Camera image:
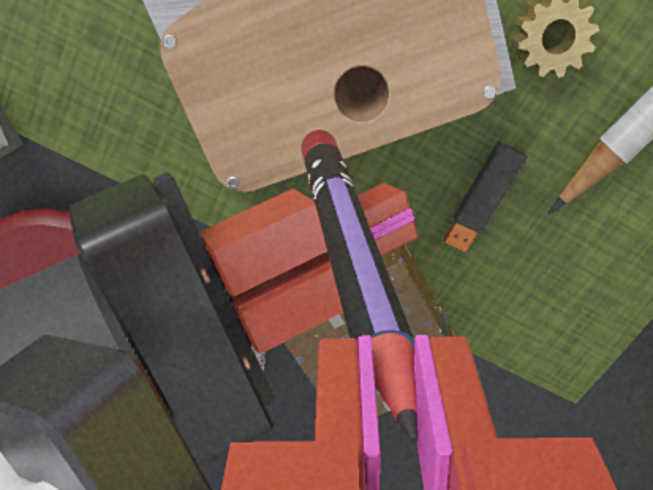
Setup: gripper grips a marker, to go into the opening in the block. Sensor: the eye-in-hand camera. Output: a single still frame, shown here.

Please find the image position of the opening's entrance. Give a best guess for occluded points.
[361, 95]
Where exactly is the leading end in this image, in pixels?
[318, 146]
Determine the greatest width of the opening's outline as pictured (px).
56 px
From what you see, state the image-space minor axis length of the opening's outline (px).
54 px
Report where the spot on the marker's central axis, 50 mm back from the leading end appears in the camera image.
[338, 207]
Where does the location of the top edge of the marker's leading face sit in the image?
[318, 131]
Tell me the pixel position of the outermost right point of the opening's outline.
[389, 95]
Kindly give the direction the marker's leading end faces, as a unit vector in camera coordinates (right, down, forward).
[-0.13, -0.54, 0.83]
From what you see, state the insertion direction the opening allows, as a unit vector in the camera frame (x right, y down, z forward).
[0.00, -0.51, 0.86]
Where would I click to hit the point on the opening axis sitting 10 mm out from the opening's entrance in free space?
[362, 101]
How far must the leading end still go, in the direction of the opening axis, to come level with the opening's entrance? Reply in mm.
Hard to tell when looking along the axis: probably 20 to 47 mm. A look from the side would help.
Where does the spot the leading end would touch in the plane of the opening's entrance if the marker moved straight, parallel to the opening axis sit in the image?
[320, 125]
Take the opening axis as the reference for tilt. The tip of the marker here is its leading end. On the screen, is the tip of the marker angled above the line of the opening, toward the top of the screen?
Yes
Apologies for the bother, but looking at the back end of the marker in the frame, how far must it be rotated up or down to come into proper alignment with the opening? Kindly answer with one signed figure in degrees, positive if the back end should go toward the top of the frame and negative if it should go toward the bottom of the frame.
+2°
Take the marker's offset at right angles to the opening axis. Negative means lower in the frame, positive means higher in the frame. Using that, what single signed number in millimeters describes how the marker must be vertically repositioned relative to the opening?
+10.8 mm
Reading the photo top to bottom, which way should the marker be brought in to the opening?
Toward the top
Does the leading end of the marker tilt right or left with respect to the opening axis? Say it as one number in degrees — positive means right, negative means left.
-7
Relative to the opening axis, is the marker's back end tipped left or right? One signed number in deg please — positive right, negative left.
+7
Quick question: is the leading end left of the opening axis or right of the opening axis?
Left
